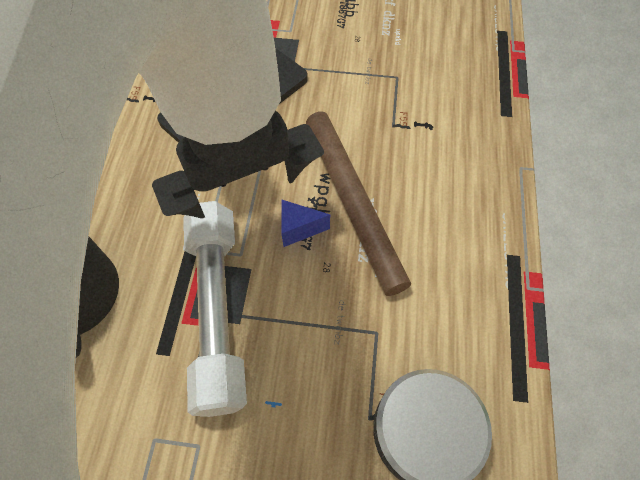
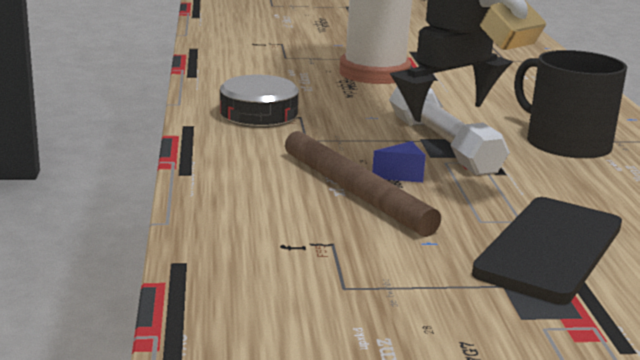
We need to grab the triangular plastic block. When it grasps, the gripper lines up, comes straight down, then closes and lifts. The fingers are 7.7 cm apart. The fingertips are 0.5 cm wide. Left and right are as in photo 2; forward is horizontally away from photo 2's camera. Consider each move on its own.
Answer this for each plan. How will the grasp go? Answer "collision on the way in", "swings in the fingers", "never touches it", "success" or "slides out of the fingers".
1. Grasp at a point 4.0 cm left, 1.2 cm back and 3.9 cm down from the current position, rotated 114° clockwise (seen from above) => success
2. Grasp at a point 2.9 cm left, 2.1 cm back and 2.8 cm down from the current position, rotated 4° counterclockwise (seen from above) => never touches it
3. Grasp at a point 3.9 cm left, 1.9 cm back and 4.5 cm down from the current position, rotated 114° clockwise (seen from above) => success
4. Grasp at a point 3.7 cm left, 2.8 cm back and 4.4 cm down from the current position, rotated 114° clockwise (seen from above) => success
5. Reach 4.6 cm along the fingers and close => collision on the way in
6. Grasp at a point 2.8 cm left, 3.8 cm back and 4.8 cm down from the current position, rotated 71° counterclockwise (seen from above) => collision on the way in
